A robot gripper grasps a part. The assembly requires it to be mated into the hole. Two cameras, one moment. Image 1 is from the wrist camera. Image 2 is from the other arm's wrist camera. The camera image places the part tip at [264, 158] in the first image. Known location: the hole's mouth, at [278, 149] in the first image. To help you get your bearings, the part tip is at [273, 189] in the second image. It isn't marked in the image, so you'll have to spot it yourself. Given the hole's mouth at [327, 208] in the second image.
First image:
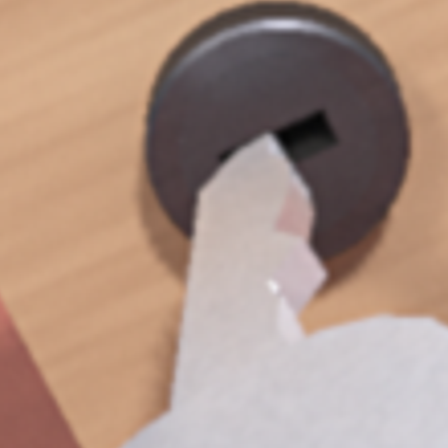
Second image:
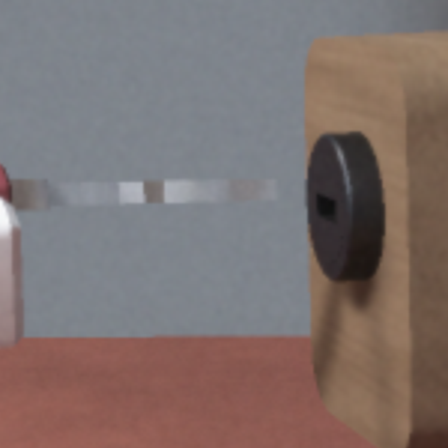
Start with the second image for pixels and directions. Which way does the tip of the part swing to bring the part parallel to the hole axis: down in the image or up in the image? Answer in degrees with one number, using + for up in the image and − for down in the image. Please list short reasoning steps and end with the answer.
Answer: Tip at [273, 189]
30 mm back along its center line: [34, 195]
If it were straight, that would be at [37, 205]
The difference has a component of 11.0 px up in the image
At about 8.22 px/mm, that's 11.0 / 8.22 = 1.3 mm
Its rear end leans asin(1.3 / 30) = 2° that way, so its tip points down in the image
So: 2

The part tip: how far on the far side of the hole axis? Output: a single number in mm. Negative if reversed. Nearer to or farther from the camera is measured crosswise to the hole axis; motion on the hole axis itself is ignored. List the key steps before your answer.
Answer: The second image: tip at [273, 189], hole at [327, 208]
The first image: tip at [264, 158], hole at [278, 149]
Let g be the gap along the axis, d the offset away from the second image's camera, and s the offset downward in the second image
s ≈ -2.8 mm
In the second image it looks 6.5 mm out along the axis: 0.96 g + 0.29 d = 6.5
In the first image it looks -1.0 mm across the axis (right is positive): -0.9 d + 0.43 s = -1.0
Solving: g = 6.8 mm, d = -0.2 mm
So: -0.2

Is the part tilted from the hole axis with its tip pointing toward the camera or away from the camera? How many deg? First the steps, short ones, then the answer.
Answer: If it were straight, the part would be seen about 75° from end-on
It's seen about 78° from end-on
Its rear end leans 78 - 75 = 3° away from the camera, so its tip points toward the camera
So: toward, 3°
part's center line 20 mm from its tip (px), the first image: [255, 315]
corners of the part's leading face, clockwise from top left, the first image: [238, 150], [269, 133], [290, 165], [260, 183]
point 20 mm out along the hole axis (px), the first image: [297, 295]
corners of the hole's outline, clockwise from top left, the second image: [317, 192], [336, 200], [337, 224], [317, 215]
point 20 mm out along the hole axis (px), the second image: [173, 219]
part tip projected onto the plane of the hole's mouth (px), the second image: [326, 185]
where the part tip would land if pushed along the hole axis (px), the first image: [260, 115]
